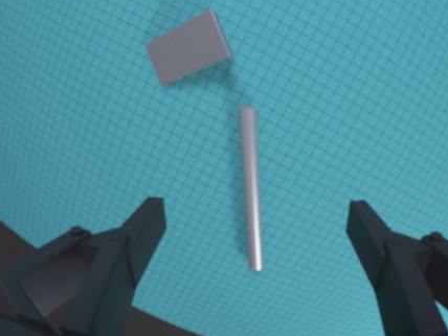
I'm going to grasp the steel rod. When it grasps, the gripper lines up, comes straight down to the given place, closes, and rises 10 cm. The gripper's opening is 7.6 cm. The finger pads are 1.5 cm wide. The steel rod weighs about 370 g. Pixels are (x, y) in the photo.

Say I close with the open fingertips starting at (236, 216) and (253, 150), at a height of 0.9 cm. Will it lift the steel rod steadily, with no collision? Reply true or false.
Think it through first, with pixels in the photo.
Way in: a finger hits the steel rod at (249, 144).
Answer: false
